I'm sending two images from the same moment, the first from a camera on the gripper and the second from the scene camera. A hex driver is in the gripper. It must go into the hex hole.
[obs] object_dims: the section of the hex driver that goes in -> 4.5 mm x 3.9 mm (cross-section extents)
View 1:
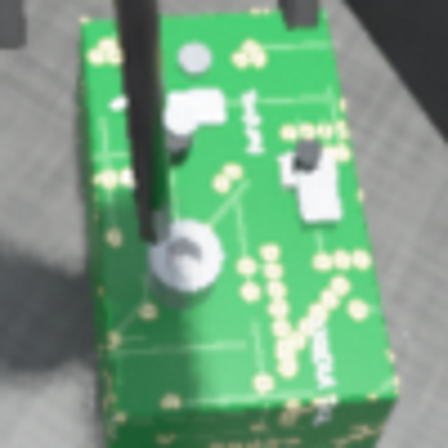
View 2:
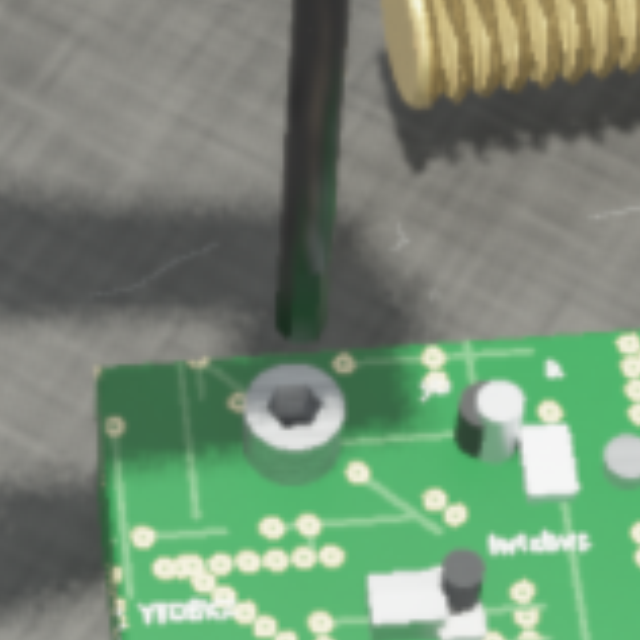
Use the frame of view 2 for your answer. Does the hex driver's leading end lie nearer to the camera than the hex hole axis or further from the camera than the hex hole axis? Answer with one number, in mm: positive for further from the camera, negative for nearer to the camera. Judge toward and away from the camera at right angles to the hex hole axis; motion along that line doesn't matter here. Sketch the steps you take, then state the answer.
View 2: tip at [300, 327], hex hole at [294, 406]
View 1: tip at [155, 229], hex hole at [185, 255]
Let g be the gap along the axis, d the offset away from view 2's camera, and s the offset to the right in view 2
s ≈ -0.1 mm
In view 2 it looks 6.8 mm out along the axis: 0.52 g + 0.85 d = 6.8
In view 1 it looks -4.1 mm across the axis (right is positive): -0.99 d - 0.11 s = -4.1
Solving: g = 6.3 mm, d = 4.2 mm
Final answer: 4.2

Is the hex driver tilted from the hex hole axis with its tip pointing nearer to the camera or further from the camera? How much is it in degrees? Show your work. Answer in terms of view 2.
If it were straight, the hex driver would be seen about 33° from end-on
It's seen about 38° from end-on
Its top leans 38 - 33 = 5° further from the camera, so its tip points nearer to the camera
Final answer: Nearer, 5°
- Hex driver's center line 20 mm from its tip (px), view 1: [148, 154]
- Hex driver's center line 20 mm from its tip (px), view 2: [310, 175]
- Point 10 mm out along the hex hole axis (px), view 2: [299, 345]
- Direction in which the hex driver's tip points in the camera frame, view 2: [-0.02, 0.53, 0.85]
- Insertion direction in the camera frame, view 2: [-0.03, 0.44, 0.90]
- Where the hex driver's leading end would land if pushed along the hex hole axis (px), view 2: [297, 366]
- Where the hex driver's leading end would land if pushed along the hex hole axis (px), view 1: [151, 251]
